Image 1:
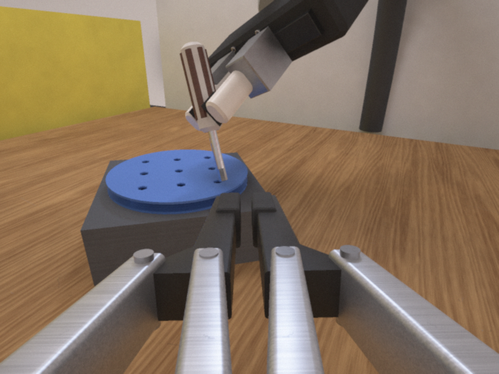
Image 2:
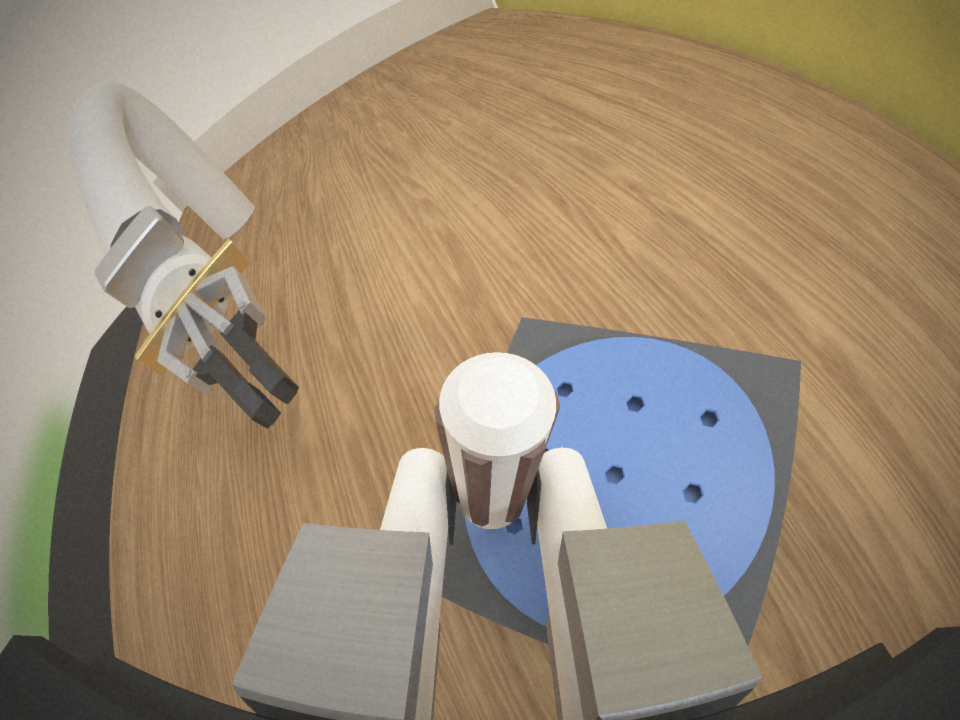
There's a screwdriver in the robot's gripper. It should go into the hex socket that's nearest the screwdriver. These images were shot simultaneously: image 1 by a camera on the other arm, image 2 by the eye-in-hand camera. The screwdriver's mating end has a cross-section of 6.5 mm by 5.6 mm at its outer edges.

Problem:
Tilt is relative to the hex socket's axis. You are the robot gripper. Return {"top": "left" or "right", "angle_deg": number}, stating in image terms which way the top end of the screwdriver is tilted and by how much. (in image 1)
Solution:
{"top": "left", "angle_deg": 12}

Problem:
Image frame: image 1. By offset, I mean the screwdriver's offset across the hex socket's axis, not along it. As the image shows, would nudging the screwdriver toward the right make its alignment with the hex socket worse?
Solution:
Yes

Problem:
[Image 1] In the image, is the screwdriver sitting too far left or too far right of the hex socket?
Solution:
Right

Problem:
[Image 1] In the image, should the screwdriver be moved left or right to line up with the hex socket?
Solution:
Left

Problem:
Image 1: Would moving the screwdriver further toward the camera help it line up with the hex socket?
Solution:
No

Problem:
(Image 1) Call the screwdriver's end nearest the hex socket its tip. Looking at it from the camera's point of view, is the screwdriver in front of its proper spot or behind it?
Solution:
front

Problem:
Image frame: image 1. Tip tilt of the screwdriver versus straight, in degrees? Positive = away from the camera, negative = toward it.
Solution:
-17°

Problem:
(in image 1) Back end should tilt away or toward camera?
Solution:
toward
